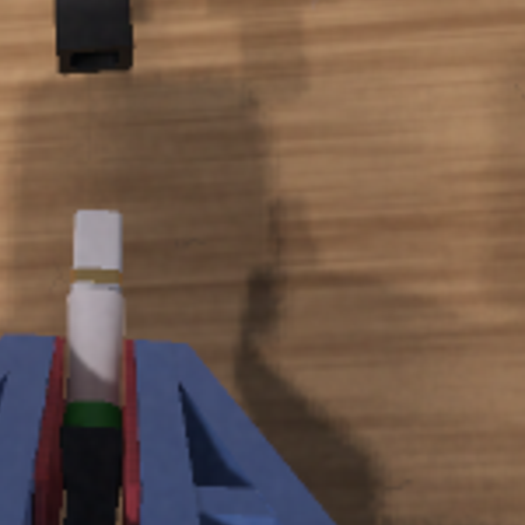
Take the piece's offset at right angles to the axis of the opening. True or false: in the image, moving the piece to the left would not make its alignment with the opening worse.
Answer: False
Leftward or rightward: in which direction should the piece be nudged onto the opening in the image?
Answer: Rightward
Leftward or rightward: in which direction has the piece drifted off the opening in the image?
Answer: Leftward
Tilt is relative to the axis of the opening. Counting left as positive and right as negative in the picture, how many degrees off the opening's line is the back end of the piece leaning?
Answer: 5°
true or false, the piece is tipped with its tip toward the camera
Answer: false
